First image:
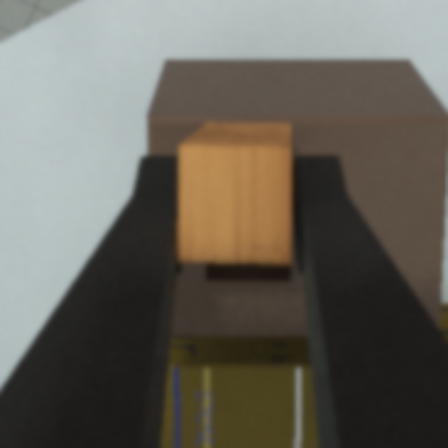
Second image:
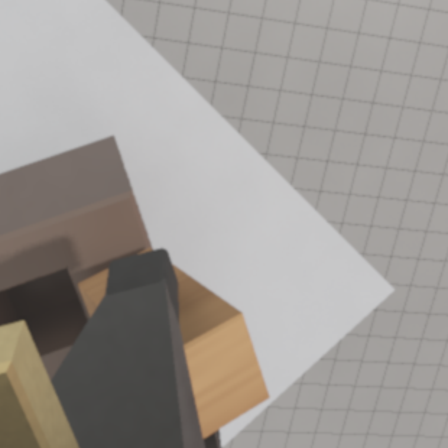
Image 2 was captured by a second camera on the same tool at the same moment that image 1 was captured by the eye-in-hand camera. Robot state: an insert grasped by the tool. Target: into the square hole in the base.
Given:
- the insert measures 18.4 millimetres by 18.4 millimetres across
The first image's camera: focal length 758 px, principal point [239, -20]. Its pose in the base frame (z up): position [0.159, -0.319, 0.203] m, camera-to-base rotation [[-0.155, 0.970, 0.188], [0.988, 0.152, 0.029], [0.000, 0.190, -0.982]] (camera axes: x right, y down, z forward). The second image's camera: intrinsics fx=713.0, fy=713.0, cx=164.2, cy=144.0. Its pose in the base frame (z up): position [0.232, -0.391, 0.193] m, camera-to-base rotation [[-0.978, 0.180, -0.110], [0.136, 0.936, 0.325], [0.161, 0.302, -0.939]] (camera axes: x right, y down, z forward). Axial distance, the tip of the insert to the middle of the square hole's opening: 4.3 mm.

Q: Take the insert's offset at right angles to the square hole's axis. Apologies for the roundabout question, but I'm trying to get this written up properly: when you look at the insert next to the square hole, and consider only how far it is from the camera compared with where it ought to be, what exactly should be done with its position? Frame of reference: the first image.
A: Move it farther from the camera

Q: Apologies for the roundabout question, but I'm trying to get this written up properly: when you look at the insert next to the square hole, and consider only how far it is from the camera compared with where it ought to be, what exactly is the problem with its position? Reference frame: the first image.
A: It's too close to the camera

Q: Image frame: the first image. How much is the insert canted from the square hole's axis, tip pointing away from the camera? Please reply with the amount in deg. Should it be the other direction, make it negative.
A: 17

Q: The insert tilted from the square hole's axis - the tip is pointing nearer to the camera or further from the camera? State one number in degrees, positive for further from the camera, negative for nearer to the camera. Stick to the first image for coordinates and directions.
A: 17

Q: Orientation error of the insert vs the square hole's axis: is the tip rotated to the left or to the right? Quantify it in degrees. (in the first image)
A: 3 deg right

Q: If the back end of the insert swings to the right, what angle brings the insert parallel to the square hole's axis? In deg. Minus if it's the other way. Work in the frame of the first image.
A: 3
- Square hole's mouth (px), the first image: [247, 241]
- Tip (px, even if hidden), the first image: [249, 165]
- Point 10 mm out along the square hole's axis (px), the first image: [248, 266]
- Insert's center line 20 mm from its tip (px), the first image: [243, 180]
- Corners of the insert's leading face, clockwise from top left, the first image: [210, 124], [288, 126], [288, 207], [209, 205]
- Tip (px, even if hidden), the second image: [126, 299]
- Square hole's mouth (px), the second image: [40, 318]
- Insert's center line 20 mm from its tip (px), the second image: [161, 332]
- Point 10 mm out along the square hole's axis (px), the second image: [40, 342]
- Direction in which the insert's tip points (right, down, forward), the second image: [-0.40, -0.14, 0.90]
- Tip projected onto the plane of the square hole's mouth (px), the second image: [124, 290]
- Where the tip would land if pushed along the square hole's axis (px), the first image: [249, 157]

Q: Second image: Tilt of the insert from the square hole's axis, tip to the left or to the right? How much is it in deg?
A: 15 deg left

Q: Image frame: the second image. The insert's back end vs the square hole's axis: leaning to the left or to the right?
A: Right
